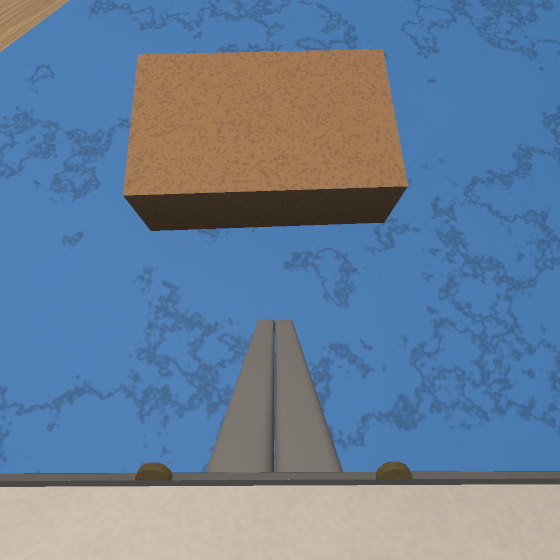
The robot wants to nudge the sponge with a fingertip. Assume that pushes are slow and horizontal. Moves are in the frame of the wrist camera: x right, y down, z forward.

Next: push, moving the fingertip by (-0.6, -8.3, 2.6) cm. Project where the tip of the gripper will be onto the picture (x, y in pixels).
(262, 131)

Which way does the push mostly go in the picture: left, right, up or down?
up

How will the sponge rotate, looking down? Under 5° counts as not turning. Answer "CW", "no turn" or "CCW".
no turn
